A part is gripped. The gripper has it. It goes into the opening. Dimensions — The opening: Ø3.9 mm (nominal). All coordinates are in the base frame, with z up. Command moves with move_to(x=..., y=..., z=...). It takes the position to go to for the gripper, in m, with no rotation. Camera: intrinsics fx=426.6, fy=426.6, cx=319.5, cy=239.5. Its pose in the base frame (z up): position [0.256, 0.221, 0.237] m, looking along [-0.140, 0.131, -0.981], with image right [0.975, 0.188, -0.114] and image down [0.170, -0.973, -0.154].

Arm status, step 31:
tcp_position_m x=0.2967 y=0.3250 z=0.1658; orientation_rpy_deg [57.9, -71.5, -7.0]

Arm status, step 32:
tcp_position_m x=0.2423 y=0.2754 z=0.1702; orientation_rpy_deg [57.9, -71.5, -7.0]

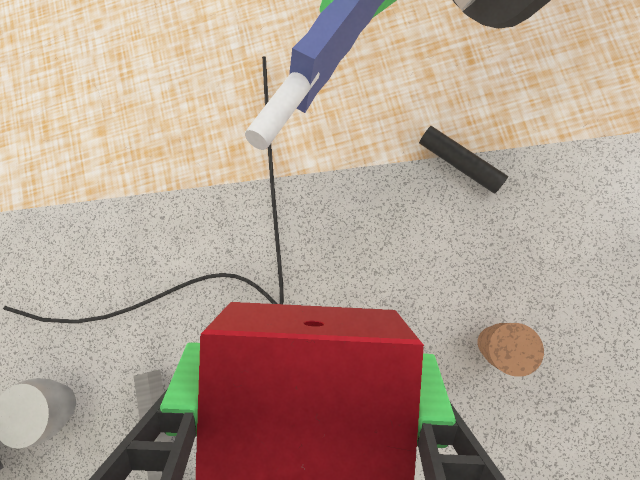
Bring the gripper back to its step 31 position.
move_to(x=0.2967, y=0.3250, z=0.1658)
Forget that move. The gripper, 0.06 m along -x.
move_to(x=0.1823, y=0.2754, z=0.1702)
